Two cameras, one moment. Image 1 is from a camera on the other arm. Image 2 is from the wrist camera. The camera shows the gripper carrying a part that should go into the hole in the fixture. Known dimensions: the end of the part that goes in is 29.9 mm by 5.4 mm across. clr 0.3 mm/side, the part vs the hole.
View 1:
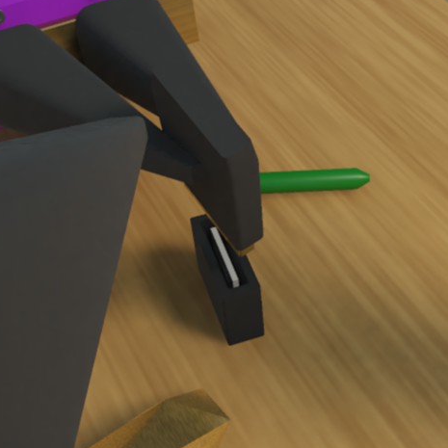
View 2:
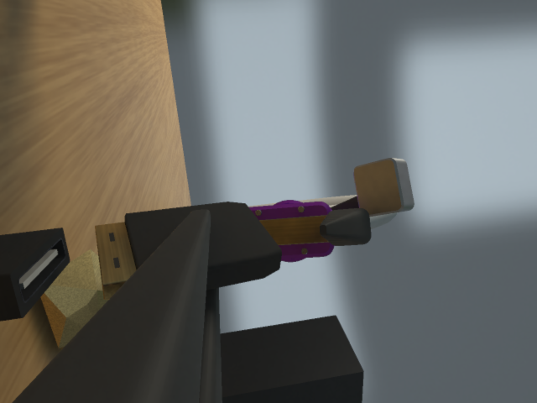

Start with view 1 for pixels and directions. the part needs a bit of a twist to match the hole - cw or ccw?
cw

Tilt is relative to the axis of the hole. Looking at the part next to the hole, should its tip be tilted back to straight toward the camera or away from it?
Its tip should be tilted back toward the camera.
